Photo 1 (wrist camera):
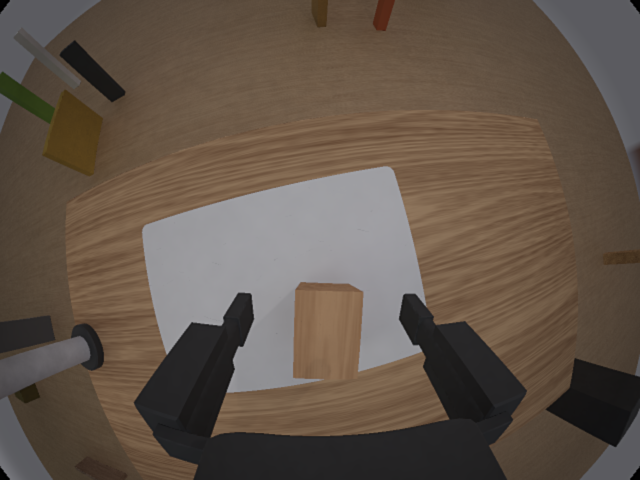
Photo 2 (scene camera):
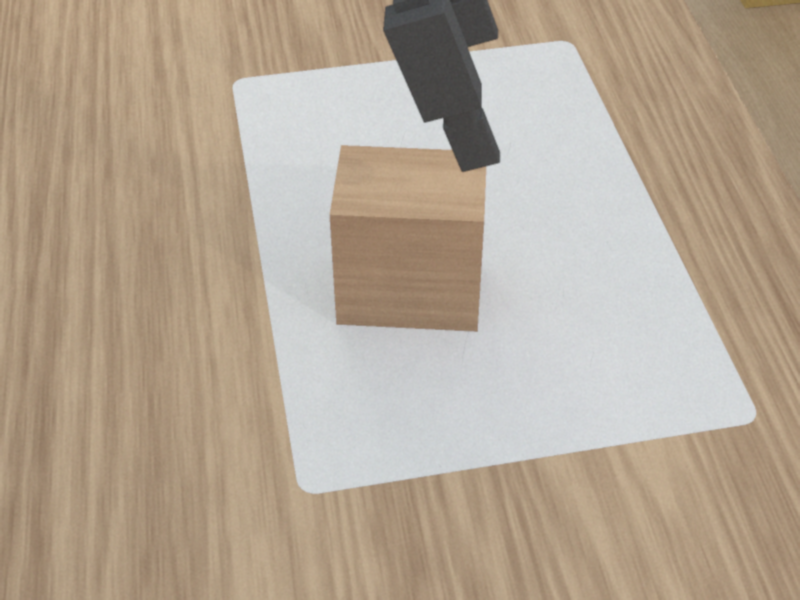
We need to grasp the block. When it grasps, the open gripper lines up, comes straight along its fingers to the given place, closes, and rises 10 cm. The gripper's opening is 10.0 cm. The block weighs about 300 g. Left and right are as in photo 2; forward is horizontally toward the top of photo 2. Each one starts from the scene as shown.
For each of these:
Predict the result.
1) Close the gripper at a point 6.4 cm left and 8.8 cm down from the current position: It's held firmly, and lifts cleanly.
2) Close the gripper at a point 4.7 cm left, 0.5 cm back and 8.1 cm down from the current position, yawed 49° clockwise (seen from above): A finger hits the block on the way in.
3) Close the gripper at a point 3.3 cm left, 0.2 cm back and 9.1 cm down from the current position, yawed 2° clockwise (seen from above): It's held firmly, and lifts cleanly.
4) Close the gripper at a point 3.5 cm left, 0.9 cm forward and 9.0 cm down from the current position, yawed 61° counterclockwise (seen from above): A finger hits the block on the way in.
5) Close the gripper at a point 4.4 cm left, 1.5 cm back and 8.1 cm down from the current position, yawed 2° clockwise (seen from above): It's held firmly, and lifts cleanly.
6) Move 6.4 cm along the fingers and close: The fingers miss it, and close on air.
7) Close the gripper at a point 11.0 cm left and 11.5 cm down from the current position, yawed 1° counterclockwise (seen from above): The fingers miss it, and close on air.
